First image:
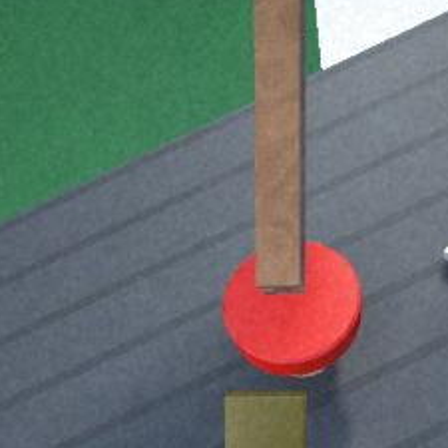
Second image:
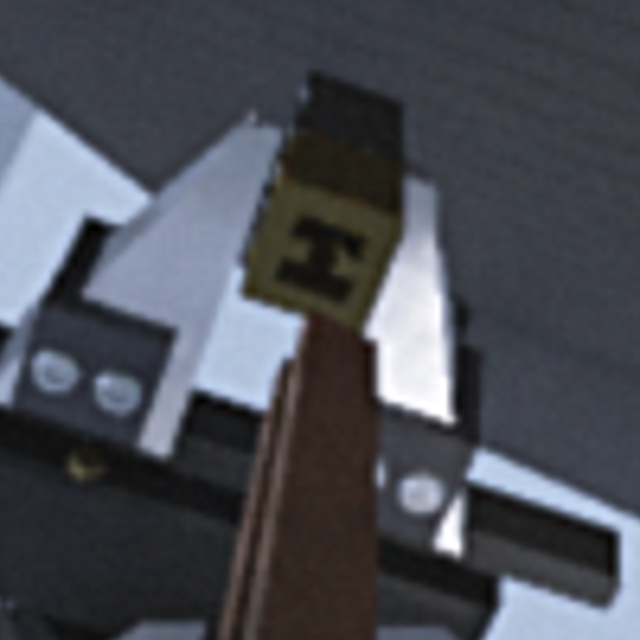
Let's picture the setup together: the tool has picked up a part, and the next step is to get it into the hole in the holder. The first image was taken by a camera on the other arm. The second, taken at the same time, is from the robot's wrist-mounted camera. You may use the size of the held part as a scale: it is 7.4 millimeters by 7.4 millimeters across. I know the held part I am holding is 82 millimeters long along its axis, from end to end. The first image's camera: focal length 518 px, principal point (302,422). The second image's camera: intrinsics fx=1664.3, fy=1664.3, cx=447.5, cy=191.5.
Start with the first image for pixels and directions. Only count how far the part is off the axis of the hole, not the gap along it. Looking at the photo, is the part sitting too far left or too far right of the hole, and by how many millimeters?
Too far right, 2 mm
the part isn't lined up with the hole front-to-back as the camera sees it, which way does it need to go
back, away from the camera
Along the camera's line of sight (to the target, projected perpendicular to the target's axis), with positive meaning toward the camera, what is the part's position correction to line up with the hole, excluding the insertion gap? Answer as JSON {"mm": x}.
{"mm": -3}
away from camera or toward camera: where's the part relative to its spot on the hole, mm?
toward camera, 3 mm
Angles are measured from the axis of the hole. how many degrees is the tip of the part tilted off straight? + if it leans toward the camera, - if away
+4°
